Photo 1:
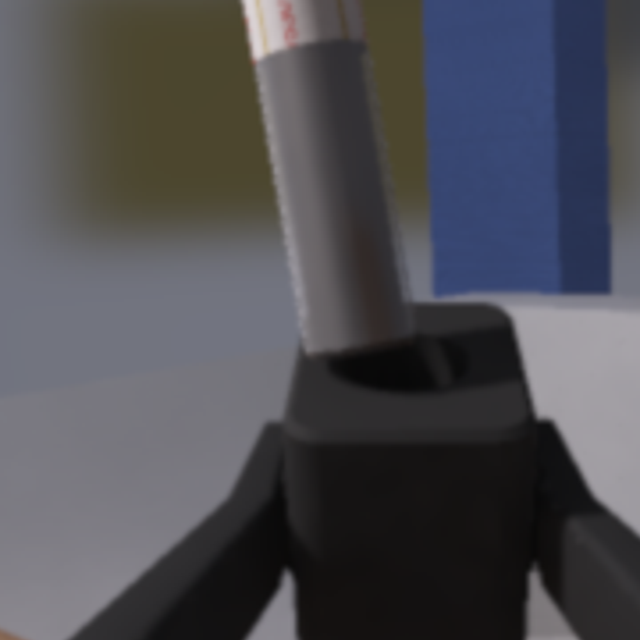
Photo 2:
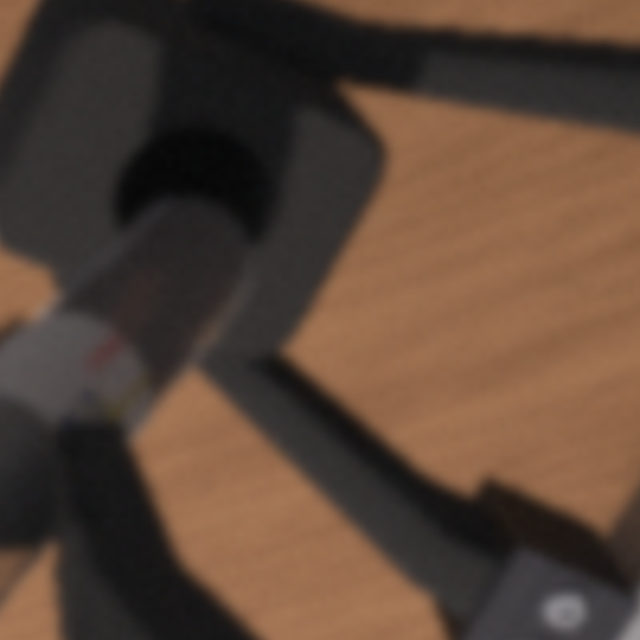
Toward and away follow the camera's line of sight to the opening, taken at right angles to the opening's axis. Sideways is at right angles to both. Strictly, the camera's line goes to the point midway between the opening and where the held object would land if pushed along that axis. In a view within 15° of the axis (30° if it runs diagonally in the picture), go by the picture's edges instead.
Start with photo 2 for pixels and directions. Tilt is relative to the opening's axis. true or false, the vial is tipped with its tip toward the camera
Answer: false
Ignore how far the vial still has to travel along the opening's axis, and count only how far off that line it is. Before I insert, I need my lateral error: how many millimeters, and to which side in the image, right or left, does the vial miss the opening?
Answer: 2 mm, left
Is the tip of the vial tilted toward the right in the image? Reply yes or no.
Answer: yes
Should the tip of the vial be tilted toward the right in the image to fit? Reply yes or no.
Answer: no
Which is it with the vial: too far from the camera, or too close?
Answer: Too far from the camera, 5 mm.
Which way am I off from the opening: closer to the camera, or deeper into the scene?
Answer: Deeper into the scene.
